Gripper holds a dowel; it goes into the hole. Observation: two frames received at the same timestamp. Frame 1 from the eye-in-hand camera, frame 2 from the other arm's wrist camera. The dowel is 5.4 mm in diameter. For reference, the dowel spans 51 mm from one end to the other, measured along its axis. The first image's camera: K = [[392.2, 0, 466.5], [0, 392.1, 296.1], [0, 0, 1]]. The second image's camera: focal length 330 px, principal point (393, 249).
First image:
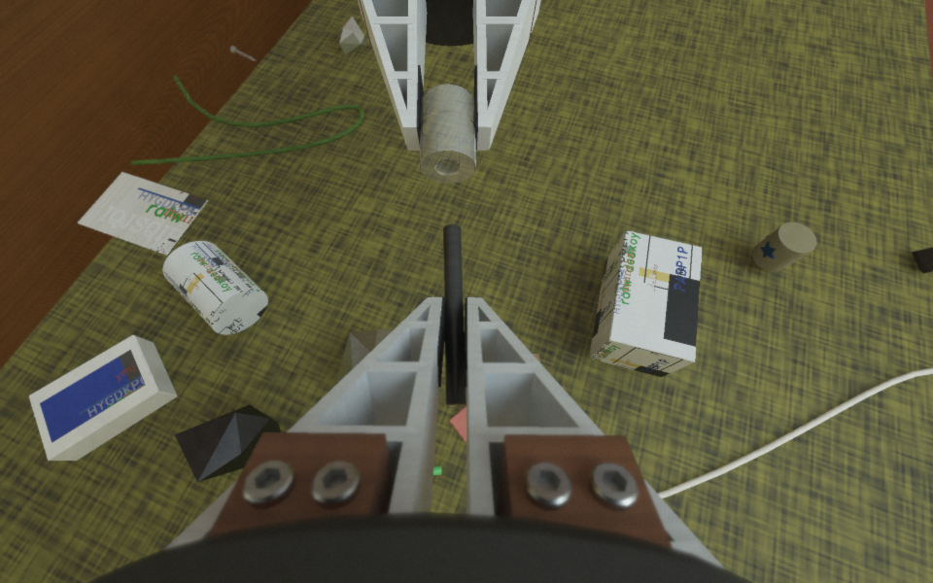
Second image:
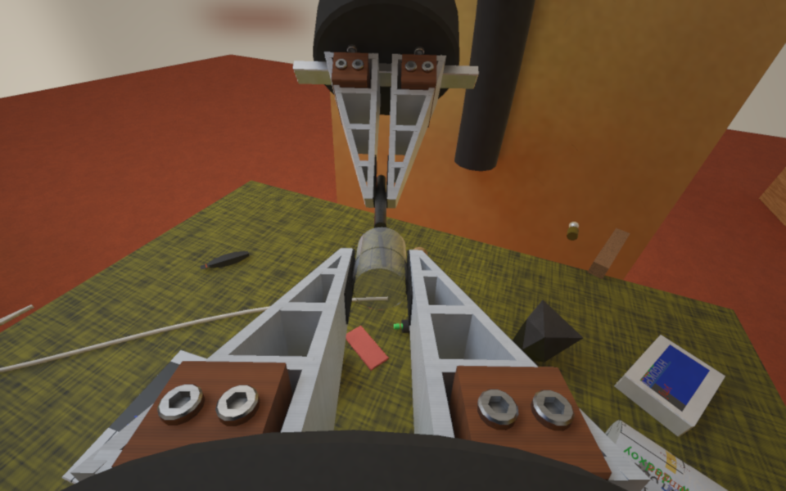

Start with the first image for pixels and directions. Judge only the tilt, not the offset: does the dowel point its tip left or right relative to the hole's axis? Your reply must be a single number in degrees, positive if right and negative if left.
-1

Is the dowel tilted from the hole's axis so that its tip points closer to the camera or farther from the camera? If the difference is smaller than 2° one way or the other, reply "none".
farther

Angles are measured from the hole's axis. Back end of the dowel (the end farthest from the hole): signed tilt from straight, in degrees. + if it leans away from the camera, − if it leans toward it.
-3°

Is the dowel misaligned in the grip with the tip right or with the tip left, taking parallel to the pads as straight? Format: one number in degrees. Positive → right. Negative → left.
-2

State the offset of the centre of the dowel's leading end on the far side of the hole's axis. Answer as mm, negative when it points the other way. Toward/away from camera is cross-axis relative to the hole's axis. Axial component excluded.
1.5

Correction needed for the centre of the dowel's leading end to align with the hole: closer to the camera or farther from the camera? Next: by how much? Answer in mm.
1.5 mm closer

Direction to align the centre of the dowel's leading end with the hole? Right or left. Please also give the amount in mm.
1.2 mm left

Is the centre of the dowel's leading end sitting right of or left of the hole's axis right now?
right
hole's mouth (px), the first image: (447, 168)
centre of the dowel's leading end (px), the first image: (452, 228)
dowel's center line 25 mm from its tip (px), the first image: (453, 308)
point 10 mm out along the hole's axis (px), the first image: (447, 197)
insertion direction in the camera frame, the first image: [-0.01, -0.96, 0.26]
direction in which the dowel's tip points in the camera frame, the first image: [-0.03, -0.95, 0.31]
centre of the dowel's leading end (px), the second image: (380, 227)
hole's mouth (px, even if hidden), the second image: (381, 248)
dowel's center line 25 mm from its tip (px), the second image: (380, 200)
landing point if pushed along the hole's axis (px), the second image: (378, 251)
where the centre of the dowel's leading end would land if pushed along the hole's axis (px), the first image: (452, 170)
